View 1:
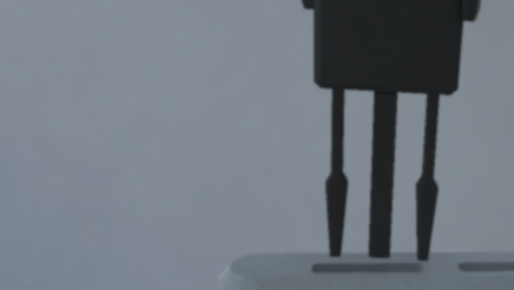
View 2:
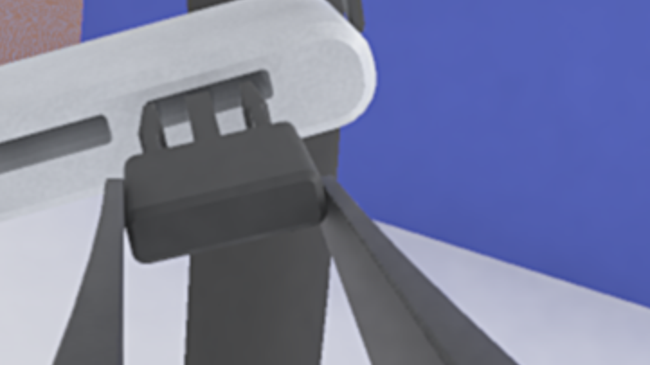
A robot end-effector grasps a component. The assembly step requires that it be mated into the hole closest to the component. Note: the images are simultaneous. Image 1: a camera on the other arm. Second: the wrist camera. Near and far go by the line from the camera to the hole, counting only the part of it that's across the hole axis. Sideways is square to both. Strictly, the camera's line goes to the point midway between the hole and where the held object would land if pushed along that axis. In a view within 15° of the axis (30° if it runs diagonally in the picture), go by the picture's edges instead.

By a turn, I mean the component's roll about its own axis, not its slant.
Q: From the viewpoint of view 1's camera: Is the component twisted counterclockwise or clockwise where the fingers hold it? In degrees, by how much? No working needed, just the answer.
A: counterclockwise, 13 deg
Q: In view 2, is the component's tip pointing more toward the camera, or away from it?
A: away
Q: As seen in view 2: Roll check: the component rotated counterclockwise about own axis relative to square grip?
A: yes
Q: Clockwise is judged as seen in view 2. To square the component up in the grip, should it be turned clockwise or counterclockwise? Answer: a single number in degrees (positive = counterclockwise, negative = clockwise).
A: -13
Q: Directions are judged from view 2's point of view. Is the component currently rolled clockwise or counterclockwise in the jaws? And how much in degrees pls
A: counterclockwise, 13 deg
